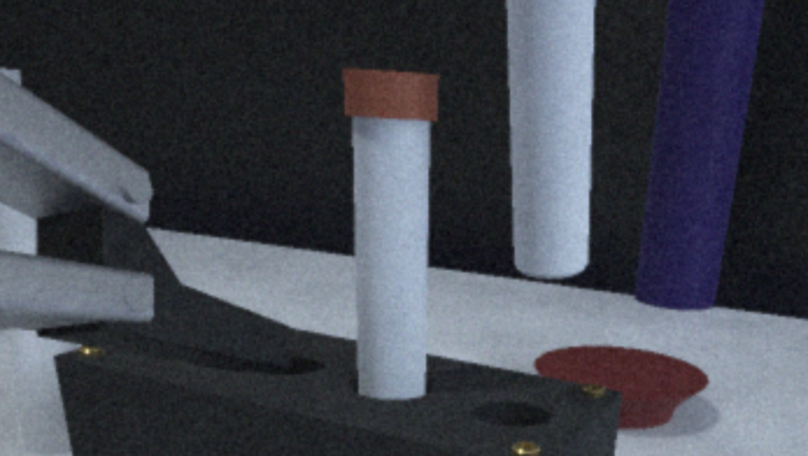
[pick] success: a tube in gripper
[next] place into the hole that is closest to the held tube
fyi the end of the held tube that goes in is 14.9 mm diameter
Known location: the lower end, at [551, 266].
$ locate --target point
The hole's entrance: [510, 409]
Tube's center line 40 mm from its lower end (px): [550, 45]
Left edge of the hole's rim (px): [470, 406]
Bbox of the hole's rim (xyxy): [470, 395, 550, 424]
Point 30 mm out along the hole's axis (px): [520, 266]
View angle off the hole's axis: 70°
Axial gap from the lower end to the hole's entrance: 29 mm
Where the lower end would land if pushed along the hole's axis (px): [539, 400]
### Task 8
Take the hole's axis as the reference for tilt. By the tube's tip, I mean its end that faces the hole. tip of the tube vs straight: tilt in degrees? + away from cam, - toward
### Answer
+10°
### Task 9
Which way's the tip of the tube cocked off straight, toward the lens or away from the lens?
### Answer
Away
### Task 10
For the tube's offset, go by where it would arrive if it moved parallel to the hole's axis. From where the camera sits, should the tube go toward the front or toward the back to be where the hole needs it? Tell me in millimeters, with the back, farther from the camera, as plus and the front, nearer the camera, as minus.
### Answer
-7 mm
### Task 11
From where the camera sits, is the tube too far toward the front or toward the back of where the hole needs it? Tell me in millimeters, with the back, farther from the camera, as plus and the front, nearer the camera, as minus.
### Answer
+7 mm
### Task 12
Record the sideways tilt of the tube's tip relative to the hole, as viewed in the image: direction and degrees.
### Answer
Right, 5°
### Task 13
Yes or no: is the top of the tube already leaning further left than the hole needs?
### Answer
yes
